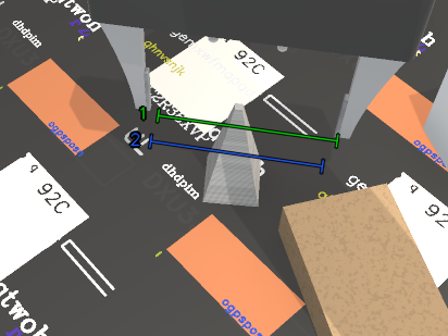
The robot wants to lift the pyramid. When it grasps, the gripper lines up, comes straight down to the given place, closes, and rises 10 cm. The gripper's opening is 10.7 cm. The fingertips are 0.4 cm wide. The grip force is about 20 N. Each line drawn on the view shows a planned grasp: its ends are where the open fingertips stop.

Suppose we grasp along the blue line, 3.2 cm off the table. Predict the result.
It's held firmly, and lifts cleanly.
